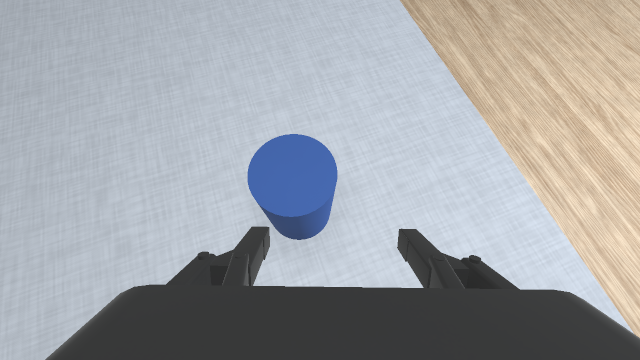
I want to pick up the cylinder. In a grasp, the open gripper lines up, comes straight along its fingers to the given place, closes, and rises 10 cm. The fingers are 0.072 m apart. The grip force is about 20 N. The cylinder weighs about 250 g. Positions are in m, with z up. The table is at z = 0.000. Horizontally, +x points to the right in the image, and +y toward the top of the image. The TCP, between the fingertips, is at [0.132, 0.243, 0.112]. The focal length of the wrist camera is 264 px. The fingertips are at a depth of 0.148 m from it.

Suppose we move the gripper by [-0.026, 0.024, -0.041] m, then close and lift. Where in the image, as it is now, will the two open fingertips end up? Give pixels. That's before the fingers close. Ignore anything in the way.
[245, 213] and [343, 215]

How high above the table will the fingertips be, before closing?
0.071 m

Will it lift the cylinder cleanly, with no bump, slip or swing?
No.

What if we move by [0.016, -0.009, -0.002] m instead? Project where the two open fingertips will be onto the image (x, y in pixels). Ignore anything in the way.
[298, 254] and [427, 255]

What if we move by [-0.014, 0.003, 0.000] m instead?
[245, 231] and [373, 233]
